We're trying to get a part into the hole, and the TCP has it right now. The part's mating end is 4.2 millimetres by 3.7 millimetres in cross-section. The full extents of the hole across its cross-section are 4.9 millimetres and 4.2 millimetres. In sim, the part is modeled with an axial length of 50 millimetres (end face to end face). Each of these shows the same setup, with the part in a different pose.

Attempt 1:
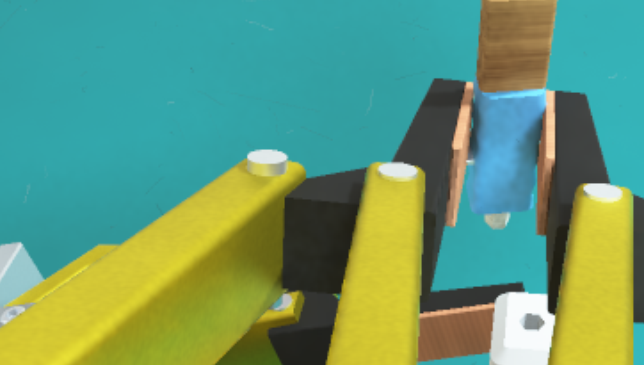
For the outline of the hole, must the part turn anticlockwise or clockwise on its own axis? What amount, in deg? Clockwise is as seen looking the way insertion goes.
clockwise, 14°
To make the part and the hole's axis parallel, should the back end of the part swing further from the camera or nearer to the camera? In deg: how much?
further, 10°
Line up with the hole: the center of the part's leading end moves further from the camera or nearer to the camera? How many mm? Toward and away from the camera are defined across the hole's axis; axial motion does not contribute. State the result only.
nearer, 0.6 mm
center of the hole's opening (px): [532, 322]
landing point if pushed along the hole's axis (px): [491, 316]

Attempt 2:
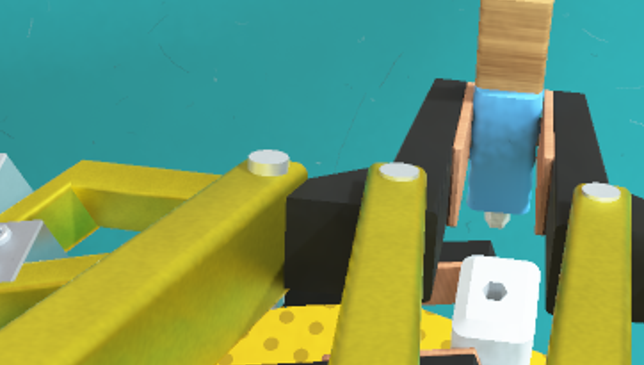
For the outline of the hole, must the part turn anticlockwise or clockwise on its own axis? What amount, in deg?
clockwise, 2°
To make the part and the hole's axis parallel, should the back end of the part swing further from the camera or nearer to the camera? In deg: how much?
0°
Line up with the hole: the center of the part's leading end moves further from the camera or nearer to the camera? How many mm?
further, 2.0 mm
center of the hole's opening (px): [494, 291]
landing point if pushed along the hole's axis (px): [488, 299]

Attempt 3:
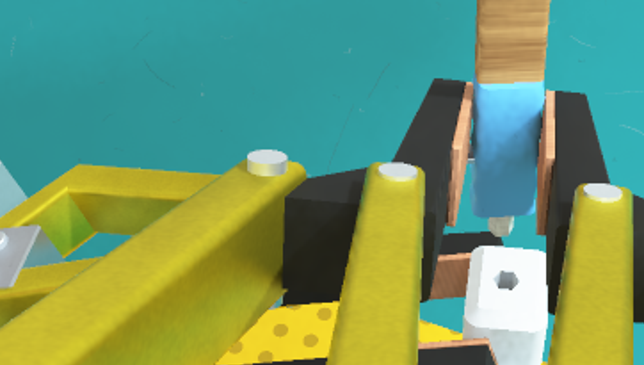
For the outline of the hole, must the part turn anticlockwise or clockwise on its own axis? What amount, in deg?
clockwise, 11°
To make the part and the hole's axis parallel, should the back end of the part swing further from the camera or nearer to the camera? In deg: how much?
nearer, 5°
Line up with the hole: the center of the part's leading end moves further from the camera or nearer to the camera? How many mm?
further, 4.3 mm
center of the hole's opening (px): [506, 280]
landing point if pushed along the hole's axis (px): [494, 297]

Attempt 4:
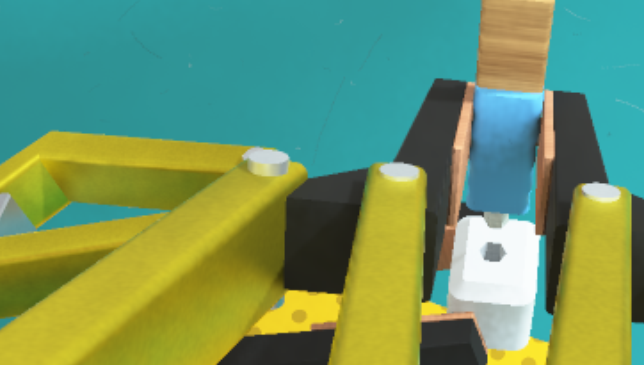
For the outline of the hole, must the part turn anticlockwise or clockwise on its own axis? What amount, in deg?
0°
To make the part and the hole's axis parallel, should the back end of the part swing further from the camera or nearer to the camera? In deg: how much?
0°
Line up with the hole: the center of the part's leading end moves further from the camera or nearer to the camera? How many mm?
0.0 mm
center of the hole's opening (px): [492, 252]
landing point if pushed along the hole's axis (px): [492, 252]

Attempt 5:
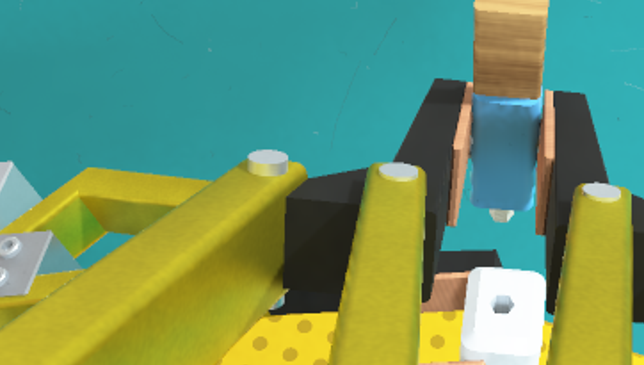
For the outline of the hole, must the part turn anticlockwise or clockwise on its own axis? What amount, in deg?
0°
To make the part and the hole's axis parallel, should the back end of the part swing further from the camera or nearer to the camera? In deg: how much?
further, 2°
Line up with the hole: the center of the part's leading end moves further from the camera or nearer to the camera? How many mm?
nearer, 0.1 mm
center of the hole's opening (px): [502, 304]
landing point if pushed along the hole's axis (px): [492, 302]

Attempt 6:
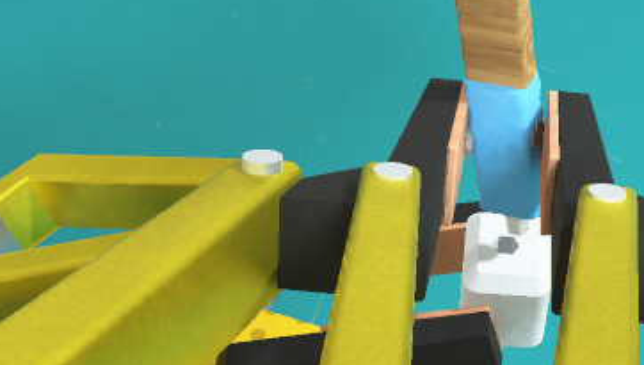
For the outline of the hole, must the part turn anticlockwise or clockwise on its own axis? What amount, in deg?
anticlockwise, 20°
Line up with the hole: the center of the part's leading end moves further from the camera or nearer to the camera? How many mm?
further, 1.2 mm
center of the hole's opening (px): [505, 244]
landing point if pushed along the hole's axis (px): [515, 251]

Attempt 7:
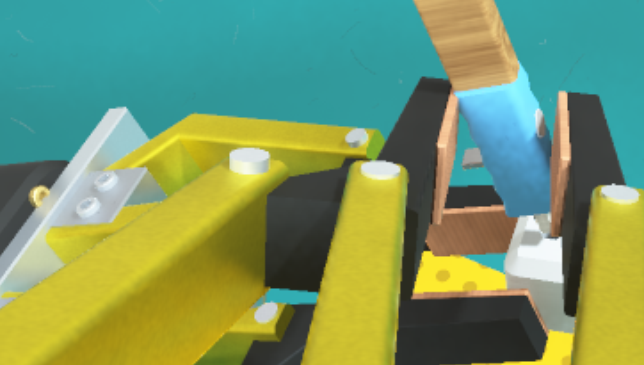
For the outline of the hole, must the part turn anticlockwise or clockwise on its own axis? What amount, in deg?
clockwise, 6°
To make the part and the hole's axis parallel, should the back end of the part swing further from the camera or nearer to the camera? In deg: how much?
nearer, 4°
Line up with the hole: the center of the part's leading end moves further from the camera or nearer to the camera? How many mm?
further, 2.0 mm
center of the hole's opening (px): [552, 229]
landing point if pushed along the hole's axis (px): [550, 238]

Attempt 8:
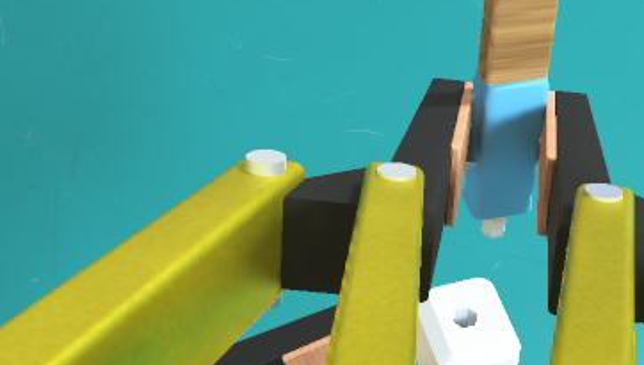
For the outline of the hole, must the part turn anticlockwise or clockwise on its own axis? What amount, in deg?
anticlockwise, 1°
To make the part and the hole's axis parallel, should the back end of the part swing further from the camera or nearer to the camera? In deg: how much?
nearer, 5°
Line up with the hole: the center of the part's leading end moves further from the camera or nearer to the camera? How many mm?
nearer, 3.9 mm
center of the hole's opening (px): [465, 317]
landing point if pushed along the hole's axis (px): [485, 302]
